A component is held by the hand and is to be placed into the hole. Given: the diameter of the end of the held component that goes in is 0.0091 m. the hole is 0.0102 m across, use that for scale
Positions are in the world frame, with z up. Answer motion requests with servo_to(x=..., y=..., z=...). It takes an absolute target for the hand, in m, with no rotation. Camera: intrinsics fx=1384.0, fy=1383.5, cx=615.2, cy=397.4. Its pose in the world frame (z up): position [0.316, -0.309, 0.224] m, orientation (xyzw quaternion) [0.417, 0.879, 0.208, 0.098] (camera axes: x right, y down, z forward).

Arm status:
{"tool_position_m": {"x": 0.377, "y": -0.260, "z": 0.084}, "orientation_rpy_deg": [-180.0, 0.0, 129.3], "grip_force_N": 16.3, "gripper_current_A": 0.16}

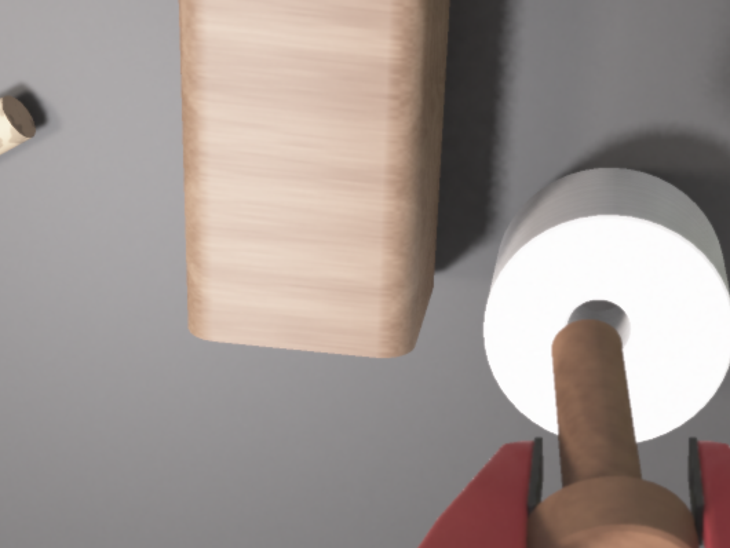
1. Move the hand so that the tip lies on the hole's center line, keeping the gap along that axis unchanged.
servo_to(x=0.388, y=-0.249, z=0.084)
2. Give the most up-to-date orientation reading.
[-180.0, 0.0, 129.3]
